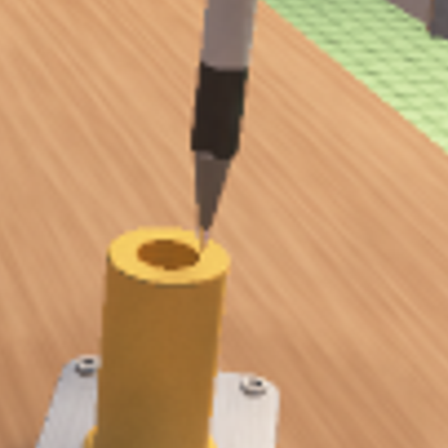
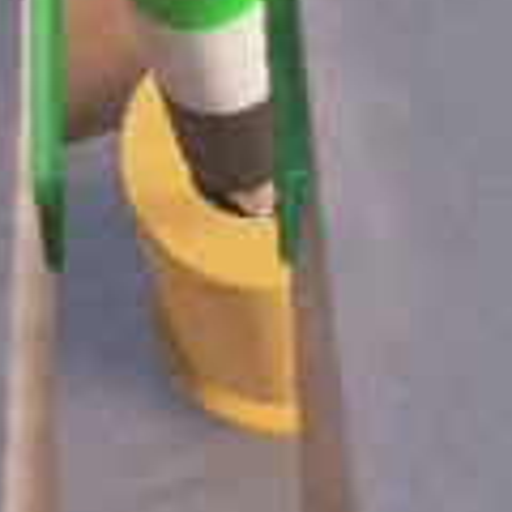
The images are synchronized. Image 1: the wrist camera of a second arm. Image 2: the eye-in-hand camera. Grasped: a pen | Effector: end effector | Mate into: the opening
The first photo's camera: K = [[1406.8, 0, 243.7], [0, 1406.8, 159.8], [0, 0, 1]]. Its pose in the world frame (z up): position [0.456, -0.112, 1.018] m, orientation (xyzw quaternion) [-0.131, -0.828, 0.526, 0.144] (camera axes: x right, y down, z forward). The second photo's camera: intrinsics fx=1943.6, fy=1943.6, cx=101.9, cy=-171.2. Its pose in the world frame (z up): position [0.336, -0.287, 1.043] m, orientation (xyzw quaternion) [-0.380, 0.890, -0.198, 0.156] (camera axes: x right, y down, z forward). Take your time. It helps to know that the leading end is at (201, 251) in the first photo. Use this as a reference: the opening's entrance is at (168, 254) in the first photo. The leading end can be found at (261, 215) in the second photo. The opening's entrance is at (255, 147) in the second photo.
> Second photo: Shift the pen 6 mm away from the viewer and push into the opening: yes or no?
Yes. It's already straight, so go ahead.
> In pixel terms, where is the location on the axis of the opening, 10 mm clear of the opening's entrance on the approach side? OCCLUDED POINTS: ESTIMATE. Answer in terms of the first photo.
(172, 203)
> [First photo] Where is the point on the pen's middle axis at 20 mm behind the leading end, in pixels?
(214, 147)
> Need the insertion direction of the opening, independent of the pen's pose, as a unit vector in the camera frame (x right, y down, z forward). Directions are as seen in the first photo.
[-0.10, 0.91, 0.41]
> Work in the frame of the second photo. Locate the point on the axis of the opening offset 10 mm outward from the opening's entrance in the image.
(247, 101)
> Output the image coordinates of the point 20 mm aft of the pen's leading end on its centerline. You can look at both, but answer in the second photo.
(240, 130)
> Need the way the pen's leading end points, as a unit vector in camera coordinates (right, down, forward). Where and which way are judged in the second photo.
[0.14, 0.45, 0.88]
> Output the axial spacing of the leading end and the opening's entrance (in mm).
2 mm
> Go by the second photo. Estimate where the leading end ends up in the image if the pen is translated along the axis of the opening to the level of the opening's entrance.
(263, 224)
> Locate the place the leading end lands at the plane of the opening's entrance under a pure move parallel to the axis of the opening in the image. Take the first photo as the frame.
(200, 262)
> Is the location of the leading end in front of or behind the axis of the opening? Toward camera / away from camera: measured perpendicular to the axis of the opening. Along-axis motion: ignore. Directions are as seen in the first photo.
In front
